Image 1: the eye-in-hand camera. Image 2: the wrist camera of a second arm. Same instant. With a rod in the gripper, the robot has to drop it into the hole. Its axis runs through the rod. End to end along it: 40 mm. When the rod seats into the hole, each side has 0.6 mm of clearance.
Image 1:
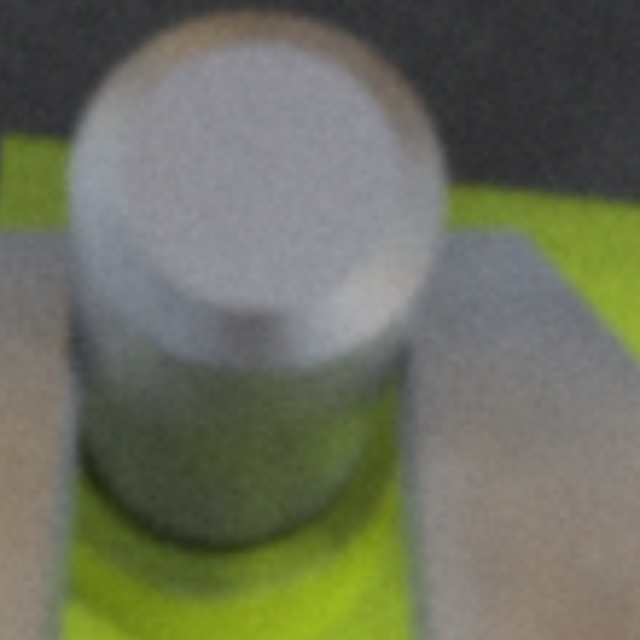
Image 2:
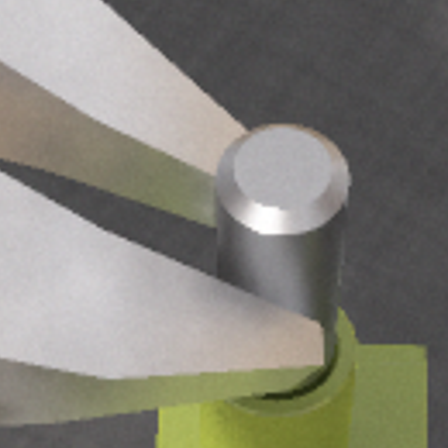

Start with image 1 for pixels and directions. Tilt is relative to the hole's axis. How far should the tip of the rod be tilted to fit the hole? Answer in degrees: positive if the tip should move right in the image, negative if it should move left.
+2°
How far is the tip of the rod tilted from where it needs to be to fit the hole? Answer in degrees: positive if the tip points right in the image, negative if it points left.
-2°
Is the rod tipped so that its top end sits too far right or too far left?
right
